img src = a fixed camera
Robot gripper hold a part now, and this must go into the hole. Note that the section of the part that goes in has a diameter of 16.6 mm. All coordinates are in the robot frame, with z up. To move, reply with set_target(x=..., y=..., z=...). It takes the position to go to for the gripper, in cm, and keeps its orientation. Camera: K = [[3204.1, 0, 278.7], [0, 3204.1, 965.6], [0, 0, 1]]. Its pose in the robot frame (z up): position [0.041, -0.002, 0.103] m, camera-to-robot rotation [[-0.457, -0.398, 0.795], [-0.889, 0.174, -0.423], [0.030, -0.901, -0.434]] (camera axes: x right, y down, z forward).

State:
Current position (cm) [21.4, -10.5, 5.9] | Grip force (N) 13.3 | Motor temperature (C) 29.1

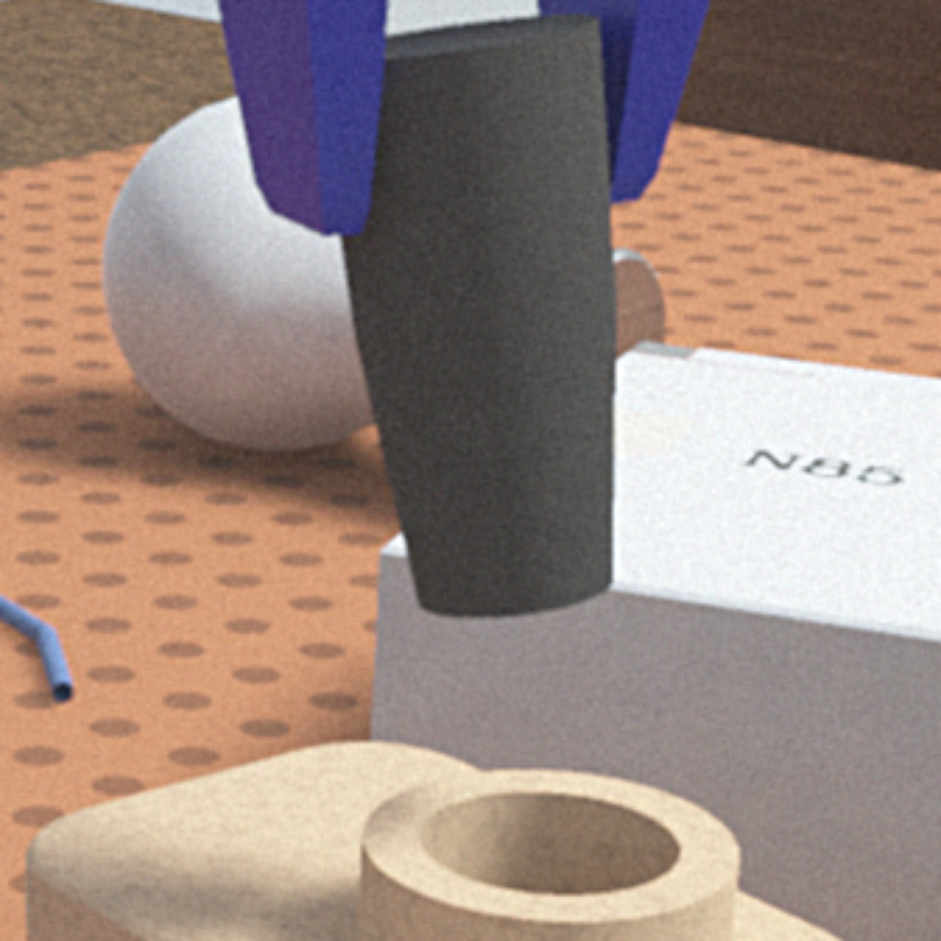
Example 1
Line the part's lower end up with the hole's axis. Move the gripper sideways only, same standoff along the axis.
set_target(x=20.8, y=-10.5, z=5.9)
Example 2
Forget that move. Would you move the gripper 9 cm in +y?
set_target(x=21.4, y=-1.5, z=5.9)
